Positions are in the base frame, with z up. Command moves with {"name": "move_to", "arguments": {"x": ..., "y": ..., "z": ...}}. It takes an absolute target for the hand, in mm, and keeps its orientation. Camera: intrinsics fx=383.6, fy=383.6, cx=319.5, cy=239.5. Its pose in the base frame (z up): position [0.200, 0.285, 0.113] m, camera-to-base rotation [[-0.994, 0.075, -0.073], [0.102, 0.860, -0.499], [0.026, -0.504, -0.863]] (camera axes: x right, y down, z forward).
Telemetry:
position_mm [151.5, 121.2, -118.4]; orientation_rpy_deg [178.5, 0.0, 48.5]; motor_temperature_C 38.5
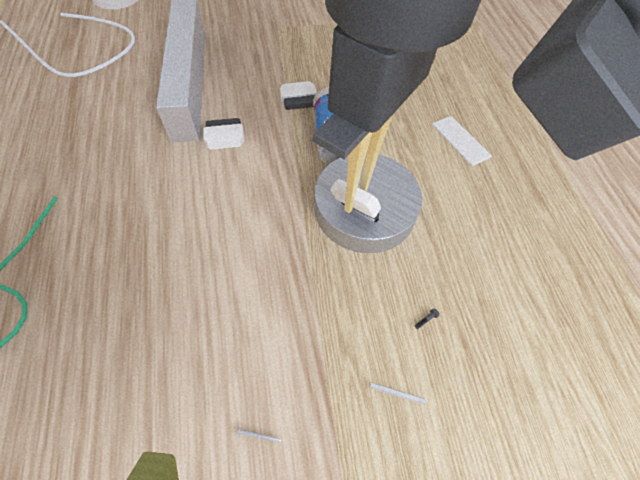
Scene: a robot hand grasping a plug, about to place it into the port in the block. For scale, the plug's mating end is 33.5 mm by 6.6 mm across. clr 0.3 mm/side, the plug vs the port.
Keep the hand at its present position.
{"name": "move_to", "arguments": {"x": 151.5, "y": 121.2, "z": -118.4}}
